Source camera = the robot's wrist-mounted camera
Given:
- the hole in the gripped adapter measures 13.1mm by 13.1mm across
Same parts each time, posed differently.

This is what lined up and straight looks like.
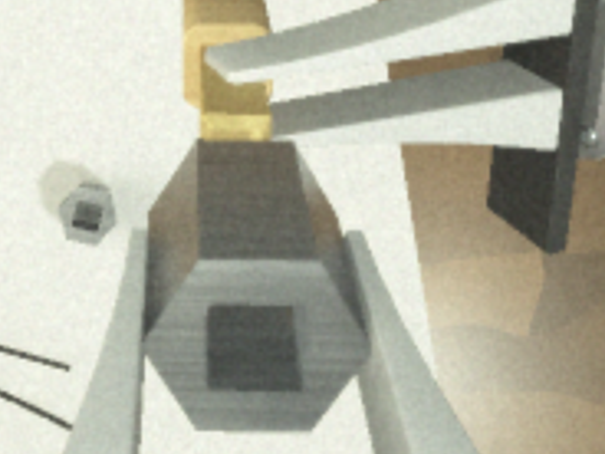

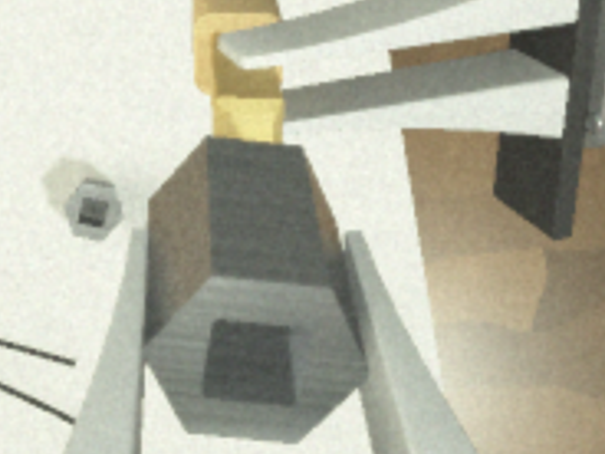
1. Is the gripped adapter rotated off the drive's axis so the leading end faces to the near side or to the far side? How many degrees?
Near side, 5°
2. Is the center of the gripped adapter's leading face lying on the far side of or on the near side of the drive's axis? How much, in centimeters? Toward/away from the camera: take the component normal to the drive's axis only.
Far side, 0.03 cm
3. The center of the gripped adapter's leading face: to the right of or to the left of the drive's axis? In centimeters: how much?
Left, 0.27 cm
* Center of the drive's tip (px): (249, 134)

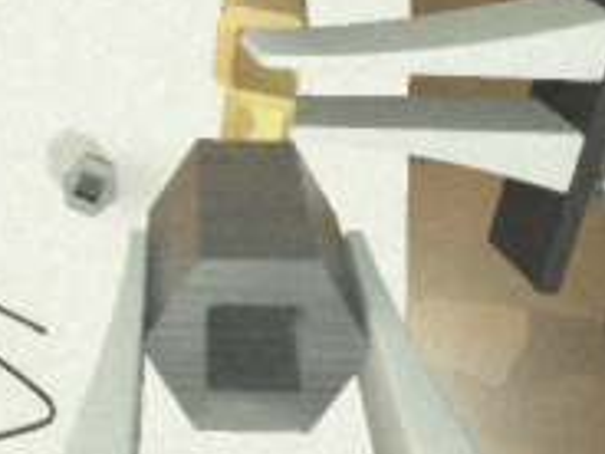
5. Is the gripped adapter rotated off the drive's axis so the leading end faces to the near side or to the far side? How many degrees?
0°
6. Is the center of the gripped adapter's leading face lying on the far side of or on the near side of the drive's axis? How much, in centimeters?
Far side, 0.19 cm
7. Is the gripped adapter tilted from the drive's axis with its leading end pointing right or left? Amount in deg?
Left, 5°
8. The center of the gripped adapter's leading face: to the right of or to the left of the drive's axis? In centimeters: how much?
Left, 0.17 cm
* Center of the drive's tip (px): (256, 129)

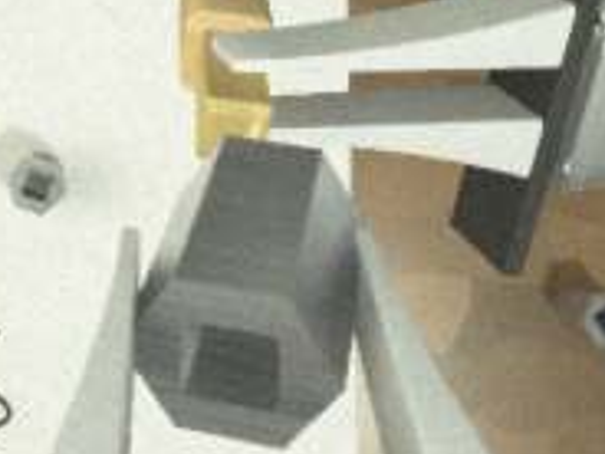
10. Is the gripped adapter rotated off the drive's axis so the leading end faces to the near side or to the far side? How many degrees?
Near side, 5°
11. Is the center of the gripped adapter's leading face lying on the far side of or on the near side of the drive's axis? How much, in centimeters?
Near side, 0.01 cm
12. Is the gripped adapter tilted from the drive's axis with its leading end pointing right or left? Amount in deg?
Right, 15°
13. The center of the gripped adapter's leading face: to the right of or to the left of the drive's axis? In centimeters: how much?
Right, 0.47 cm
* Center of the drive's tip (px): (234, 137)

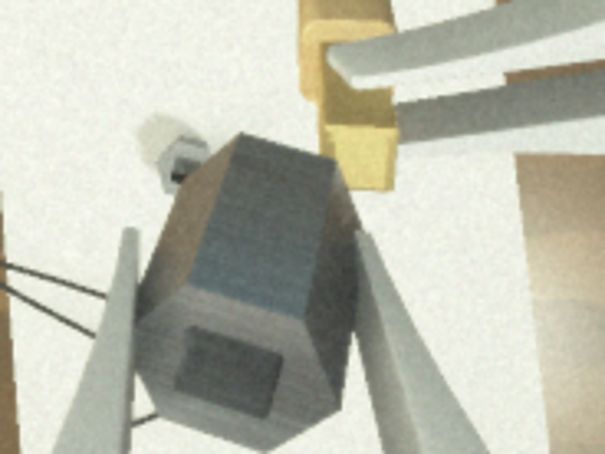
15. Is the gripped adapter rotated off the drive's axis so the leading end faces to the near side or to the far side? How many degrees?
Near side, 6°
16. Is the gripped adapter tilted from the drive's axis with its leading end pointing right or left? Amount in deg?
Right, 10°
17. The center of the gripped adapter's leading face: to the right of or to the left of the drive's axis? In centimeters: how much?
Left, 1.45 cm
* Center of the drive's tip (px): (360, 165)
